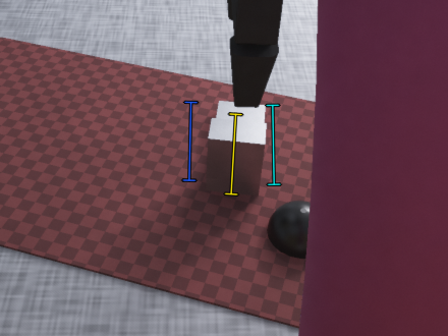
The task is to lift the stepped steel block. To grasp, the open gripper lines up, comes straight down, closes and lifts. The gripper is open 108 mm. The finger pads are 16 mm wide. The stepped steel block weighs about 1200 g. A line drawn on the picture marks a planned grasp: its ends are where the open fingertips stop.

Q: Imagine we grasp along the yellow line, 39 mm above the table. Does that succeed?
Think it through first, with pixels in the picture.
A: Open fingertips: (231, 194) and (235, 114)
Way in: clear.
The fingers overlap it by 24 mm from their tips.
Width at the pads: 28 mm
Once gripped, the pads press on it head-on.
Weight: about 1200 g
Center of mass: (236, 147), 26 mm horizontally from the middle of where it's gripped
The pads can hold that.
Answer: Yes
